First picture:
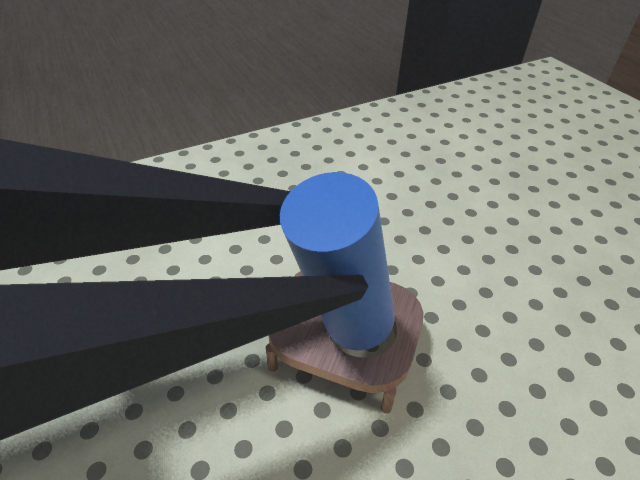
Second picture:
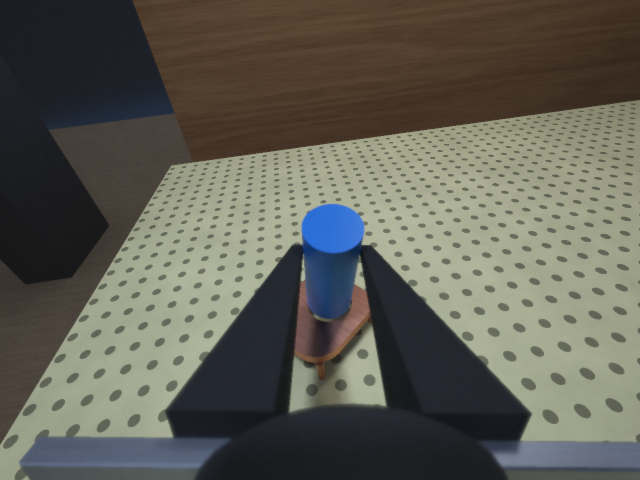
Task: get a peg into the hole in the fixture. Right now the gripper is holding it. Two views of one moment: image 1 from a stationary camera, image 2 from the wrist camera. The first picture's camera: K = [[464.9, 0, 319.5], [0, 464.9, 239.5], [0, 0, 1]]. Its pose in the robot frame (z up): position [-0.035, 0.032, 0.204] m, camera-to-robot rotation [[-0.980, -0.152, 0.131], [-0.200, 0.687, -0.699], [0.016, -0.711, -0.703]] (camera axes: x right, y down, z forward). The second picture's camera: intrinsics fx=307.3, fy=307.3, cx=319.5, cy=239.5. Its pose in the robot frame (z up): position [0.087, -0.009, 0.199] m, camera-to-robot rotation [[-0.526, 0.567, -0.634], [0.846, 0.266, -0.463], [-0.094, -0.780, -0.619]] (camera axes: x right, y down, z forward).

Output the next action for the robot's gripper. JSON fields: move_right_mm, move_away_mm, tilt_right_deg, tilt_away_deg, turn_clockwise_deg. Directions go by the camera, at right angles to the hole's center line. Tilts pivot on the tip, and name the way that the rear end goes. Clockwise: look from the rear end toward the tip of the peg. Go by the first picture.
{"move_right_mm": 1.8, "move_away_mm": 1.0, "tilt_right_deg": 10, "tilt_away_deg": 12, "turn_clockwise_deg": 0}
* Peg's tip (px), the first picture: [359, 317]
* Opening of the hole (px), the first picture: [362, 326]
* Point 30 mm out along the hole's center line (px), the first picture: [367, 285]
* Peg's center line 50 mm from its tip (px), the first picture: [342, 257]
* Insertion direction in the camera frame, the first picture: [-0.02, 0.71, 0.70]
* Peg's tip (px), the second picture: [328, 297]
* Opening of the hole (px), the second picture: [329, 303]
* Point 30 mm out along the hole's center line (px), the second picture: [326, 273]
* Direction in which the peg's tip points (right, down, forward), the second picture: [0.00, 0.60, 0.80]
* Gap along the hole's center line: 8.7 mm
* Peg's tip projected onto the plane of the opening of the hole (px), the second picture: [329, 305]
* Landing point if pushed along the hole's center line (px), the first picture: [357, 328]

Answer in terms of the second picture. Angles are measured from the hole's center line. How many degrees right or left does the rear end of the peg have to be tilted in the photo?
4° left.

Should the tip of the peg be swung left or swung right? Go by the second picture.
It should be swung right.
